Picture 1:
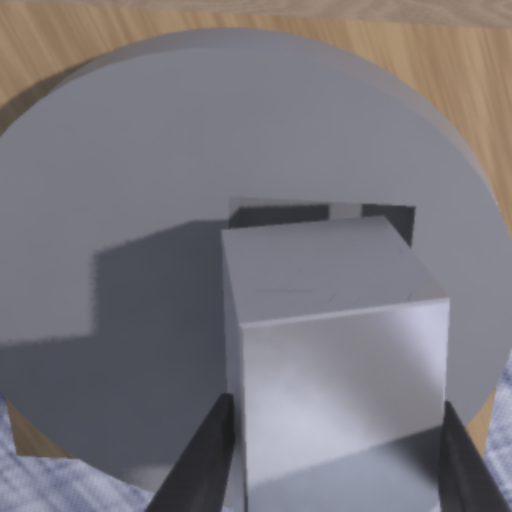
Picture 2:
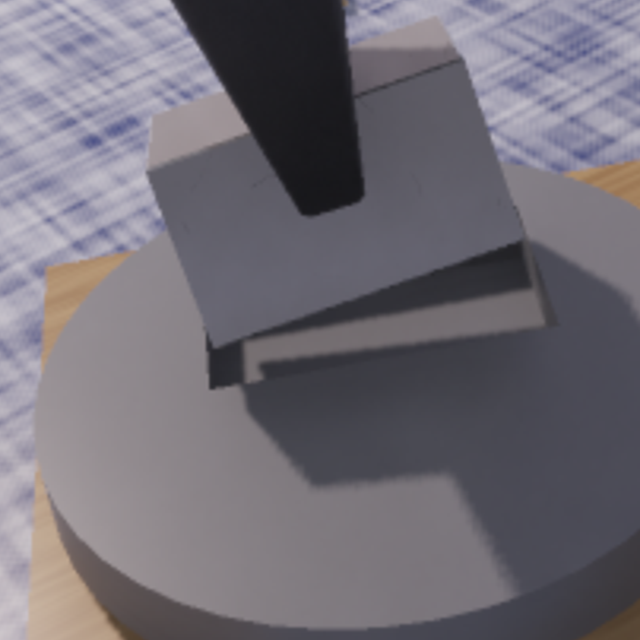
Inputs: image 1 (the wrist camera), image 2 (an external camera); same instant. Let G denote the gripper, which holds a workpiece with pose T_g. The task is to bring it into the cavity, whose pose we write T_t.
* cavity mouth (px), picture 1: [316, 324]
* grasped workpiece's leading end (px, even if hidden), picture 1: [305, 349]
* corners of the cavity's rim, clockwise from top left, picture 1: [228, 196], [415, 206], [391, 432], [232, 424]
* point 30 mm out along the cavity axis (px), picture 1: [306, 451]
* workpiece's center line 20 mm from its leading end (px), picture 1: [328, 419]
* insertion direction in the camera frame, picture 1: [0.02, -0.39, 0.92]
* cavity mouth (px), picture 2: [371, 292]
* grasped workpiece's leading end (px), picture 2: [362, 261]
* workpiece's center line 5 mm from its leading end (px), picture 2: [352, 235]
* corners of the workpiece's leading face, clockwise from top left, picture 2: [216, 280], [494, 182], [522, 240], [217, 348]
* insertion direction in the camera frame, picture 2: [0.14, 0.87, 0.47]
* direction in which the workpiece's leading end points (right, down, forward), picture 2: [0.33, 0.92, 0.23]
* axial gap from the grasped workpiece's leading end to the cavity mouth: 8 mm
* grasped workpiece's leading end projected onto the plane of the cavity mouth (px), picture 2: [368, 299]
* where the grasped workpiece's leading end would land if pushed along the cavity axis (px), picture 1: [307, 320]

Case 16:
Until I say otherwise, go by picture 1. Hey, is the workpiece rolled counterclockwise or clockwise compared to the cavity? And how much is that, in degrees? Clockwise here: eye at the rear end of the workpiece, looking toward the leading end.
1° counterclockwise

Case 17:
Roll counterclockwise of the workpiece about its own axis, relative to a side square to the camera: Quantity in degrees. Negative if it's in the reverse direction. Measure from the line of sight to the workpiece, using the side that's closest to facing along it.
-16

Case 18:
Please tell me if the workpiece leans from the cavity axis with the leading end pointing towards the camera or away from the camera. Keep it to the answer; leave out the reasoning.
away

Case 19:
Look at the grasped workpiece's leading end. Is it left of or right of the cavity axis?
left

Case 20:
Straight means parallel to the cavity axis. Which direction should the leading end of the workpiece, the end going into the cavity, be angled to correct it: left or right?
right

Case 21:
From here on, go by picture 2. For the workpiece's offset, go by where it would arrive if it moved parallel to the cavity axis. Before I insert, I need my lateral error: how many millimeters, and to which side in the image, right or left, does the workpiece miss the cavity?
1 mm, left

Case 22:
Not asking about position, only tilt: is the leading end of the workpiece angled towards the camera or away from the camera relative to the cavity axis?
towards

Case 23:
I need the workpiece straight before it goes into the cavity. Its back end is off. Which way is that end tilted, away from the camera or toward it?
Away from the camera.
